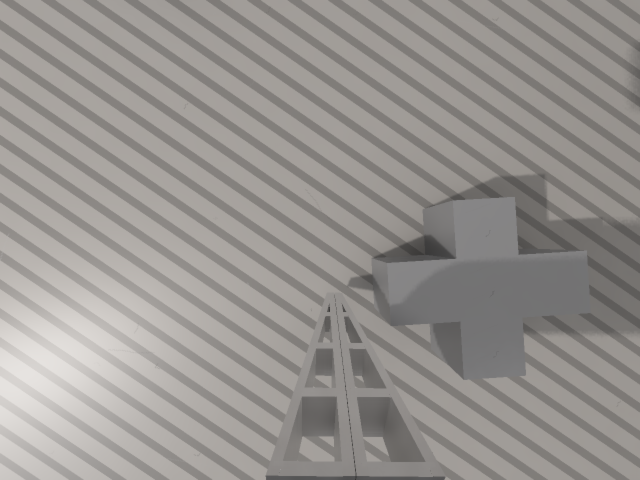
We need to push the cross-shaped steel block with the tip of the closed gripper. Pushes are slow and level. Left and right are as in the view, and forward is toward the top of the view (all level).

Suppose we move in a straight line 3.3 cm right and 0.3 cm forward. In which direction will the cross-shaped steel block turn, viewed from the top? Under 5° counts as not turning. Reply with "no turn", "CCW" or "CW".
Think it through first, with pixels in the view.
The push goes from (334, 296) to (398, 290).
In the view, it goes mostly right.
The center of mass is at (467, 282). Projected to the push's height, it's at (461, 280).
The push's line passes through the center of mass.
Pushing right, through the center of mass, slides it with almost no turn.
Answer: no turn

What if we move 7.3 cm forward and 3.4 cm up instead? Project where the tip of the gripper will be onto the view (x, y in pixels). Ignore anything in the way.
(339, 128)
